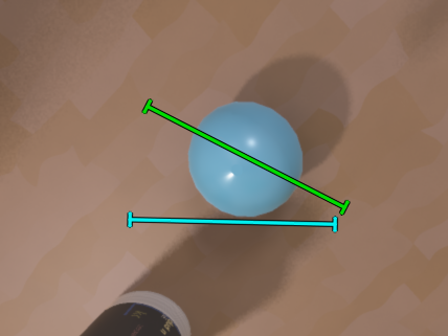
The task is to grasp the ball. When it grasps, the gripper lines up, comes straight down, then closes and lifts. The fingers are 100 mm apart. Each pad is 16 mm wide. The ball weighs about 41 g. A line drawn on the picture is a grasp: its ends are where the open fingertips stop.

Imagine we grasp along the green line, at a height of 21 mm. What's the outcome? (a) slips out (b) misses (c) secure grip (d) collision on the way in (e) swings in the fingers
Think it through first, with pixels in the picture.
Open fingertips: [147, 106] and [344, 207]
Way in: clear.
The fingers overlap it by 30 mm from their tips.
Width at the pads: 50 mm
Once gripped, the pads press on it head-on.
Weight: about 41 g
Center of mass: [246, 160], 1 mm horizontally from the middle of where it's gripped
The pads can hold that.
Answer: c
